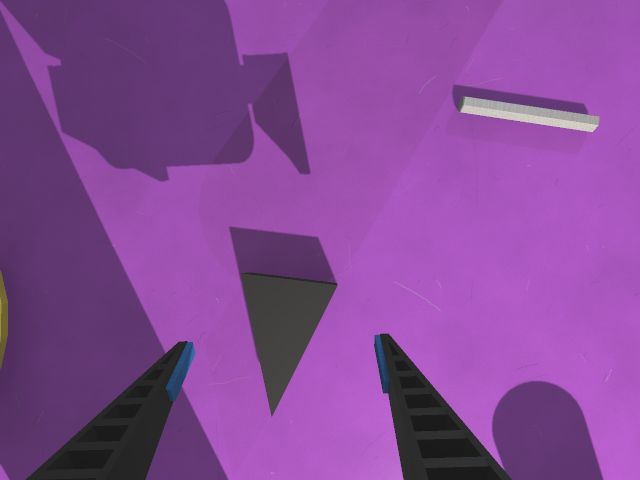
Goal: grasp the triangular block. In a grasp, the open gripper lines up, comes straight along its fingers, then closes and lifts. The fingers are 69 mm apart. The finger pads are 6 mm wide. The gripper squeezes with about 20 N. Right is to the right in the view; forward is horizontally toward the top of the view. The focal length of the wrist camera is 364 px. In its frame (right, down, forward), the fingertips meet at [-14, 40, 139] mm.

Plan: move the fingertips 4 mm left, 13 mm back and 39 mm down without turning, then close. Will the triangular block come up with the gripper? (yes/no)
no

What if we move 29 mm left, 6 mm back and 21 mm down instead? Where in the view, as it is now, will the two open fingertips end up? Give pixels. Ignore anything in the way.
[146, 350] and [301, 344]
